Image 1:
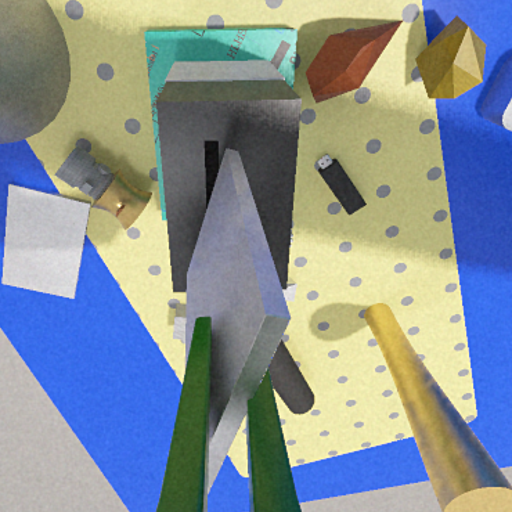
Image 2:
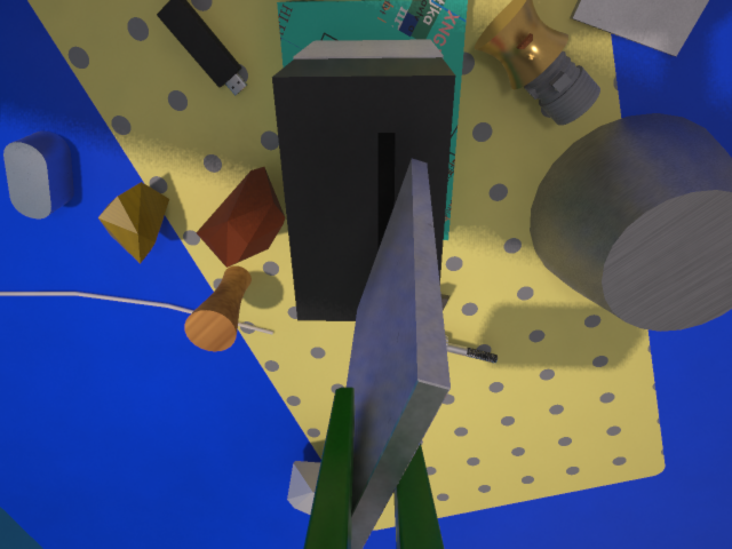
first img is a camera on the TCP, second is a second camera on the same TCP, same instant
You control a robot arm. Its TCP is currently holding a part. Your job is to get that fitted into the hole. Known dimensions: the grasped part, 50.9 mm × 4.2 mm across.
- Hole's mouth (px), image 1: (212, 206)
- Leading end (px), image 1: (210, 217)
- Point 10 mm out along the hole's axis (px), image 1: (213, 219)
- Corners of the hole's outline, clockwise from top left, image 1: (204, 140), (218, 140), (220, 262), (208, 263)
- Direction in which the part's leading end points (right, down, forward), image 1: [-0.06, -0.46, 0.88]
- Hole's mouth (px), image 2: (385, 217)
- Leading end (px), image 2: (388, 242)
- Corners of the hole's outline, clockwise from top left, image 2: (377, 132), (395, 132), (392, 288), (378, 288)
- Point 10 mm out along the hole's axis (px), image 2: (385, 231)
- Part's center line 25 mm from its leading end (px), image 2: (385, 290)
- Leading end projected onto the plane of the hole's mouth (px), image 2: (388, 223)
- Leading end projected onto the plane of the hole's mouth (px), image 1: (210, 201)

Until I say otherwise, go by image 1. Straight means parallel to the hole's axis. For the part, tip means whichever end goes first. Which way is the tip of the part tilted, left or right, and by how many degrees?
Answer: Left, 2.0 degrees

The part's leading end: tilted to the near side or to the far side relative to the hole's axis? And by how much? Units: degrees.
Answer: 1.1° to the far side

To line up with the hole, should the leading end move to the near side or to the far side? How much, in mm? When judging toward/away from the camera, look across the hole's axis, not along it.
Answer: 2 mm to the far side

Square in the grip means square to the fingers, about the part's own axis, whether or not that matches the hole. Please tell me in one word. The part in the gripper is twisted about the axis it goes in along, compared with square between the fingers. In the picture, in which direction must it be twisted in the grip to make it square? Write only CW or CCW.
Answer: CCW

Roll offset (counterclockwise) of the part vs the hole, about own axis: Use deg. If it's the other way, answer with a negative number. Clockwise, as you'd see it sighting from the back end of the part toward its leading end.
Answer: -17.5

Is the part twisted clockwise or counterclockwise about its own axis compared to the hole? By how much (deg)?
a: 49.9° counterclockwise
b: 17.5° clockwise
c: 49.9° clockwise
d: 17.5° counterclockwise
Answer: b
